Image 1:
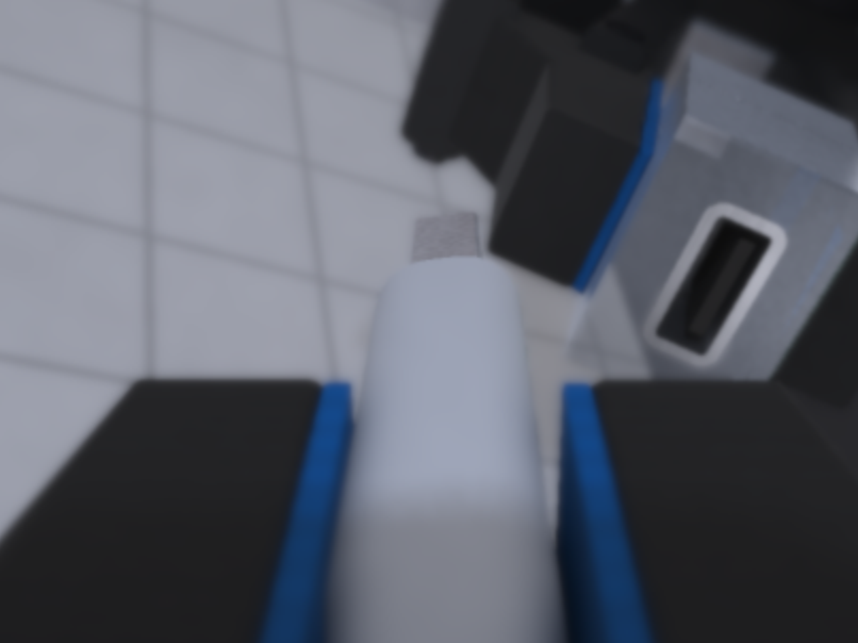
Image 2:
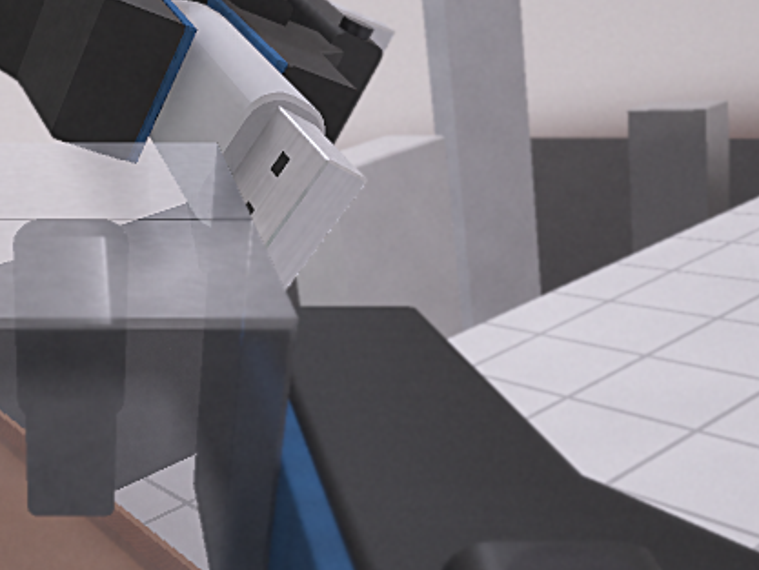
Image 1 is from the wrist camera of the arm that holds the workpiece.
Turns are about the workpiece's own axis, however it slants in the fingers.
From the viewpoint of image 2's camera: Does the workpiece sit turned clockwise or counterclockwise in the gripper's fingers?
Clockwise
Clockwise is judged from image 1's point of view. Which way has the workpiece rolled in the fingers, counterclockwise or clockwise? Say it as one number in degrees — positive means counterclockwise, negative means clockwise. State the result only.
8
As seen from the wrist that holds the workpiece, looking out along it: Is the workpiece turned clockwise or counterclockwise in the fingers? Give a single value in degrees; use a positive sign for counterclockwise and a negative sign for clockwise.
8
